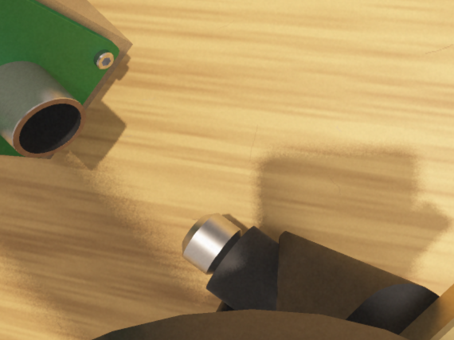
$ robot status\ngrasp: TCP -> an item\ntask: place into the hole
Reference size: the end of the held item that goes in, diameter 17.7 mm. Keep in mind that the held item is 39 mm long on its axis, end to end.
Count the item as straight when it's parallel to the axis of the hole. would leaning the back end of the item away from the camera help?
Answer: no

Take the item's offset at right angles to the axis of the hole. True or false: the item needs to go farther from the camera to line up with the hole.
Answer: False

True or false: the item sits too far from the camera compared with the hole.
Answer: True

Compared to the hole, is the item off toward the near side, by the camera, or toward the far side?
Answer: Toward the far side, 14.1 mm.

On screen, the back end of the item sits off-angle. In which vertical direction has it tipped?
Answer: Up

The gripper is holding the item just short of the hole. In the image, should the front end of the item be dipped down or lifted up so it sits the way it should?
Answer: up

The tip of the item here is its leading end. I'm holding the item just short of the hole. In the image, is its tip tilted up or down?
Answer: Down
